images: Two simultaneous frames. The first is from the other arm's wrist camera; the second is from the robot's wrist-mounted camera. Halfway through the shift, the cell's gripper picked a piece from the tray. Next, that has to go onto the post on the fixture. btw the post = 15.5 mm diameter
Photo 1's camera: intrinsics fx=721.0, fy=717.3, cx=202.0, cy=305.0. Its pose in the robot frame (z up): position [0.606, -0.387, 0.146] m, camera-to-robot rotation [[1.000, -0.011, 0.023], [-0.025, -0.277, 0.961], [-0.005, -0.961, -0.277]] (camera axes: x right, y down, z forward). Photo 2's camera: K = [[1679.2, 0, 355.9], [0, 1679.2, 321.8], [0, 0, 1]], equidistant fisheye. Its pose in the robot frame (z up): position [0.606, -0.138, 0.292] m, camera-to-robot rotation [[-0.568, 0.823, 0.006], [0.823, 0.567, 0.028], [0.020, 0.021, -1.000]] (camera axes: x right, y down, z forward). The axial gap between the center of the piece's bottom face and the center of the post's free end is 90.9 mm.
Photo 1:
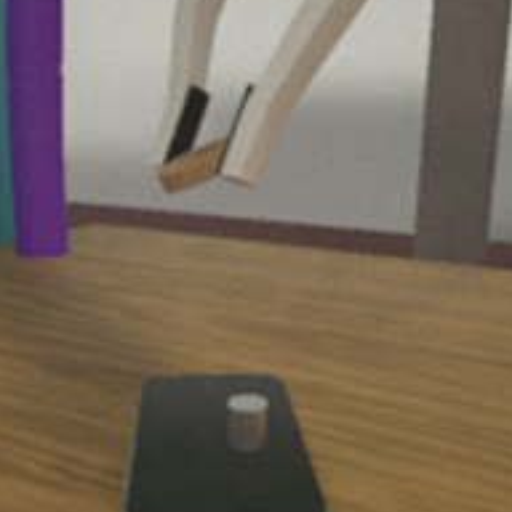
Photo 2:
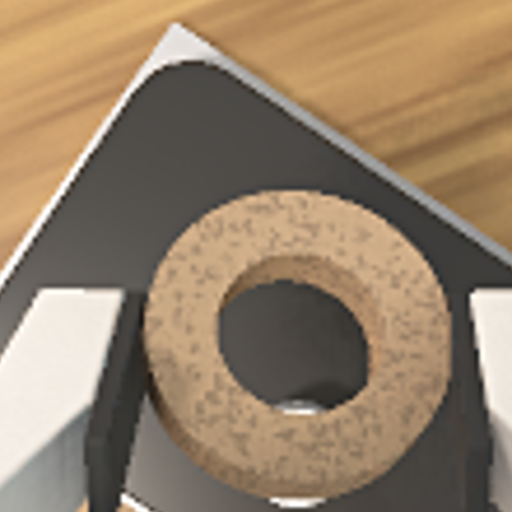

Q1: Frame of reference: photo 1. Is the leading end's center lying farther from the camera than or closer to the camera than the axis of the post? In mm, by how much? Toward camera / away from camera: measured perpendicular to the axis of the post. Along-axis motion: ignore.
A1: 11.4 mm closer
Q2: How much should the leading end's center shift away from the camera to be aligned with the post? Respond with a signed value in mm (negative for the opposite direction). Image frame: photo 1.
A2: 11.4
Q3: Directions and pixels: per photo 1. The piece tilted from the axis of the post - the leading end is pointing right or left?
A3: Right
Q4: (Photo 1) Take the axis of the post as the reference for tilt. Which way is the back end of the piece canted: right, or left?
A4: It's canted left.
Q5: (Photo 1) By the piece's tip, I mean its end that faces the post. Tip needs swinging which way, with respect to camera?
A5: Toward the camera.
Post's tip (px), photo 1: [247, 402]
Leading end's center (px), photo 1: [205, 173]
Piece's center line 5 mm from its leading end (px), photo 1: [199, 160]
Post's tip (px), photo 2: [296, 457]
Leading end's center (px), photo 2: [290, 356]
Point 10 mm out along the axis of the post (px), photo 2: [295, 464]
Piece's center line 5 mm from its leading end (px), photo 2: [297, 339]
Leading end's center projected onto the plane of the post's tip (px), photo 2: [301, 332]
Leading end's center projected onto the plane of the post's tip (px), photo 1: [206, 414]
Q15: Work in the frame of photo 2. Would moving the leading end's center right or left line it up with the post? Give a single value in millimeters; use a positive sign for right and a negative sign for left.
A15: -0.8
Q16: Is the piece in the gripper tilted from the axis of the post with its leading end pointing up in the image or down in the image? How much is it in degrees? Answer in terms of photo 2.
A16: 22° down
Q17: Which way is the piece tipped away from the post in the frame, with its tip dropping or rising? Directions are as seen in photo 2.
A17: dropping
